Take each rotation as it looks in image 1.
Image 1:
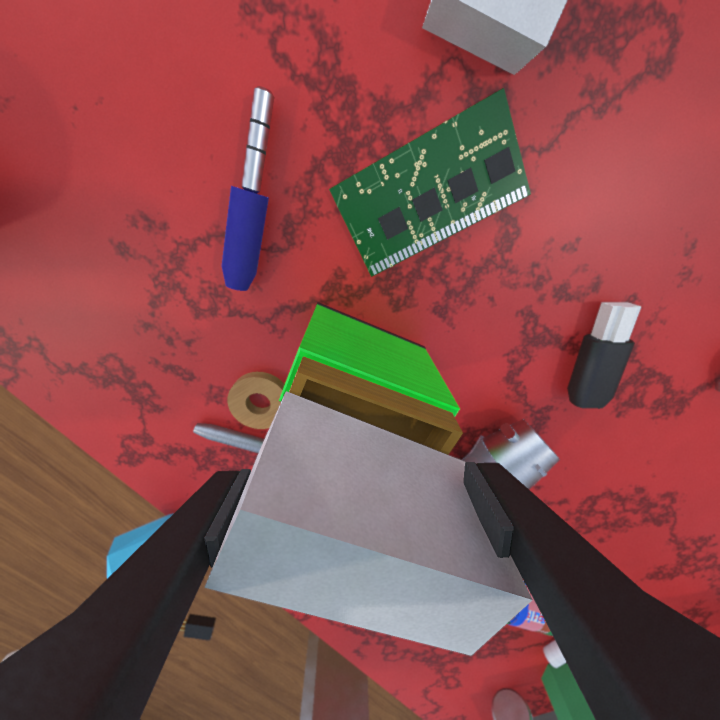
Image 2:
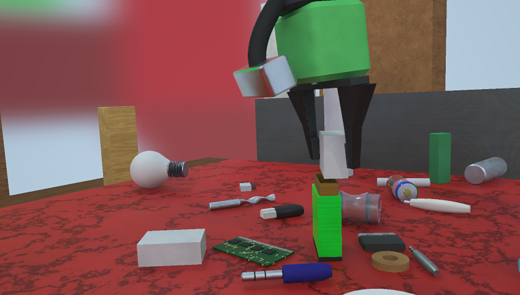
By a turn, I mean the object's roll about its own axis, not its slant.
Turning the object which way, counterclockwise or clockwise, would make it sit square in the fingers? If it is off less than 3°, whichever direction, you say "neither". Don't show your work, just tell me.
counterclockwise
